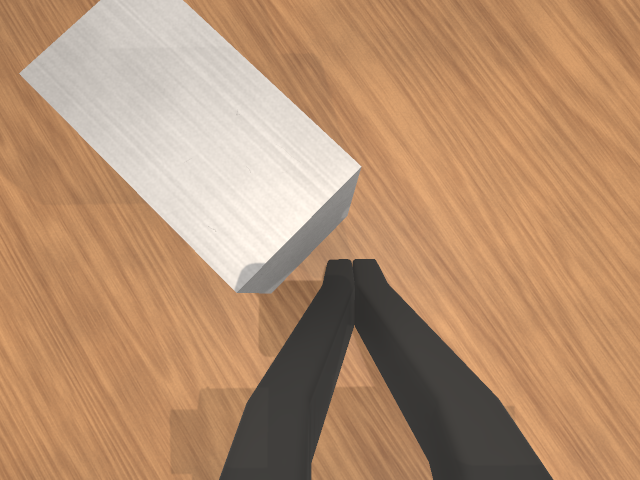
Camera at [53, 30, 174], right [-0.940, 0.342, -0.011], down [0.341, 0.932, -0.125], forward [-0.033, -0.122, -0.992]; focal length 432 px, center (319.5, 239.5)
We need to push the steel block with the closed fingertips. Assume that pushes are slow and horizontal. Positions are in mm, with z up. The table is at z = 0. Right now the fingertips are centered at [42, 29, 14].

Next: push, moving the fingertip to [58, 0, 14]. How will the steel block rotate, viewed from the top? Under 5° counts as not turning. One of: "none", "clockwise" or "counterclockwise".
none
